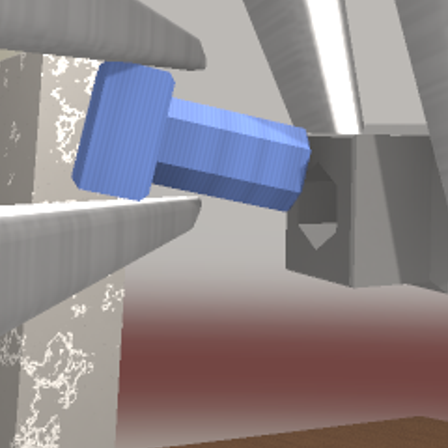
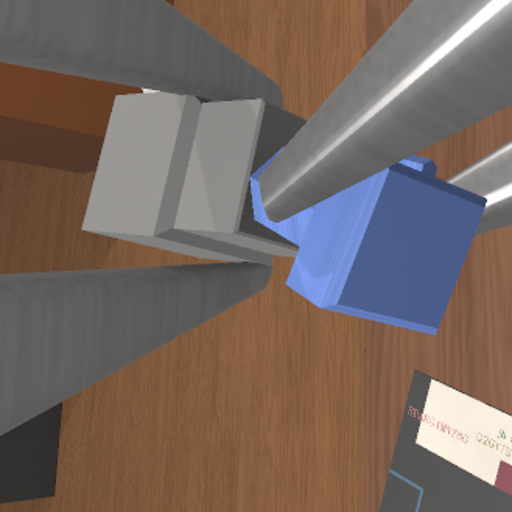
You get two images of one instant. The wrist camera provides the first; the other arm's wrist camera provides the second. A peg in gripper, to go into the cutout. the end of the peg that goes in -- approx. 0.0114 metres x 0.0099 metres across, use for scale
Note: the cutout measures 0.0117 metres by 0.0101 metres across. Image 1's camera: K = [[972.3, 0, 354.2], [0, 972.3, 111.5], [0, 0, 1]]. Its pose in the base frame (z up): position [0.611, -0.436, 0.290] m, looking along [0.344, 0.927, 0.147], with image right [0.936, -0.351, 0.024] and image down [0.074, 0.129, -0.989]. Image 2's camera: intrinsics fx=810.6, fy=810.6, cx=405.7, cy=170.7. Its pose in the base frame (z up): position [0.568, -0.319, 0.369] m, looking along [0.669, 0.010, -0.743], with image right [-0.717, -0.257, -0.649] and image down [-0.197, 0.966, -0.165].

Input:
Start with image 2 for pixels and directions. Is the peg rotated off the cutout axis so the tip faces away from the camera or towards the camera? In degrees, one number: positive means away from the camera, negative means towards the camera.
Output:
16

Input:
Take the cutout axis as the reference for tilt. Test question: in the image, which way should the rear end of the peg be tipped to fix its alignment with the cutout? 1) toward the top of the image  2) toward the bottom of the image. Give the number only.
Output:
1

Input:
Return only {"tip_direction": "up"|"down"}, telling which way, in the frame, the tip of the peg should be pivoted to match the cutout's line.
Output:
{"tip_direction": "down"}

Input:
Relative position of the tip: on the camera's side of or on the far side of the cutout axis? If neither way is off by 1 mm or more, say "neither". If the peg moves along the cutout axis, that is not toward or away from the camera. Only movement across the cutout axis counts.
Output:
Camera's side

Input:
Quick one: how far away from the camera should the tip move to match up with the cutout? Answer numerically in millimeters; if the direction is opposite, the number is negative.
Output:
4.9

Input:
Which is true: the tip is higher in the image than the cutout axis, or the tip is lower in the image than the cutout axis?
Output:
Lower

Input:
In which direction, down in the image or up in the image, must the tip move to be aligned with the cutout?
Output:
Up
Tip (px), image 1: (298, 170)
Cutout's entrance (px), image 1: (316, 205)
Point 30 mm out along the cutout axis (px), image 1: (93, 212)
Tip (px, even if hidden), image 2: (285, 188)
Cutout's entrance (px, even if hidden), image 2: (301, 184)
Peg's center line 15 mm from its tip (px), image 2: (346, 219)
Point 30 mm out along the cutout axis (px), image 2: (492, 188)
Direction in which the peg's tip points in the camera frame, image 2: [-0.59, -0.22, 0.78]
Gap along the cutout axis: 1.9 mm
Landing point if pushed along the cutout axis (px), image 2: (275, 188)
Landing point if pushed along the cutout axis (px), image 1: (310, 170)

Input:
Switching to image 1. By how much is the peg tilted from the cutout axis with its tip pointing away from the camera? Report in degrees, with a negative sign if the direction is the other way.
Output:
-15

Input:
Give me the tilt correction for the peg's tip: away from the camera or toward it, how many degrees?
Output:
Away from the camera, 15°
